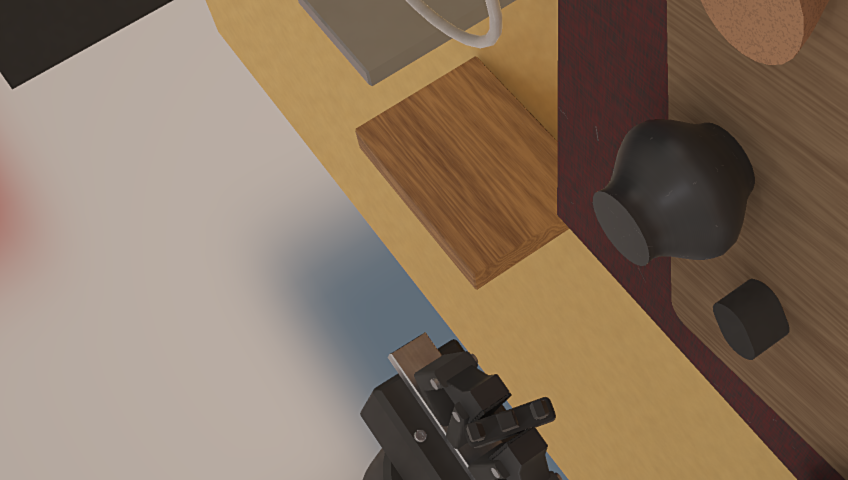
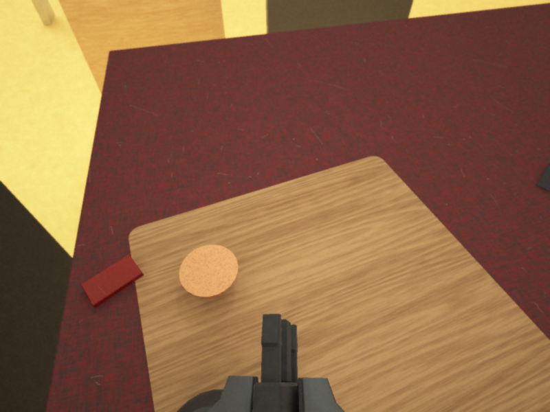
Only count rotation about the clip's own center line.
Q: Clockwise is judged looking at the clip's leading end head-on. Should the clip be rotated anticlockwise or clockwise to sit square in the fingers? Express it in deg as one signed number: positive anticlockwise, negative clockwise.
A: 15.7

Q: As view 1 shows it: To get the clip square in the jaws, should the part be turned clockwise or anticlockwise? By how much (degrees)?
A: 15.7 degrees anticlockwise

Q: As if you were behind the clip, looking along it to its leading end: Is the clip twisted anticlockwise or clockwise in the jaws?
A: anticlockwise

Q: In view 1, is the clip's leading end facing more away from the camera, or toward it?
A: toward
